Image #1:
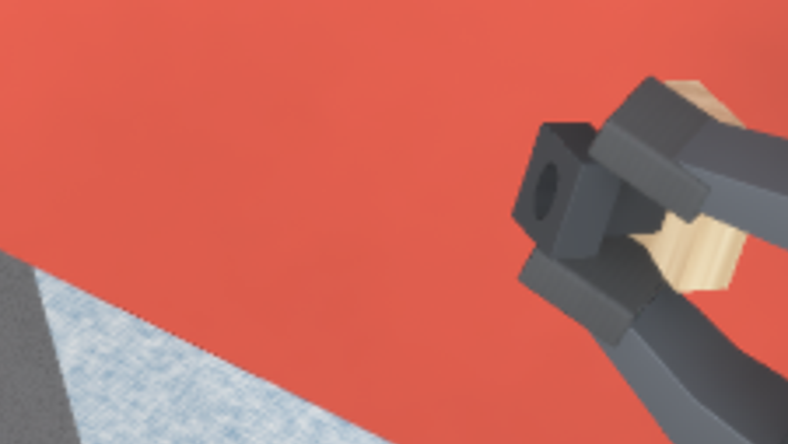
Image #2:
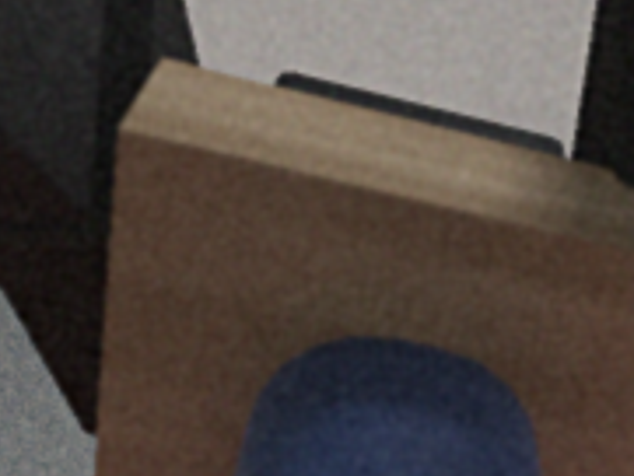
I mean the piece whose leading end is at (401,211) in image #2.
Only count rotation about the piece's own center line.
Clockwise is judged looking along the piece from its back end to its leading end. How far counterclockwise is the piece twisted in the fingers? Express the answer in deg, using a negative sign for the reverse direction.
-13.2

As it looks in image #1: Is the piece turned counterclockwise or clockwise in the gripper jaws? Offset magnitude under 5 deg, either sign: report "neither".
Counterclockwise
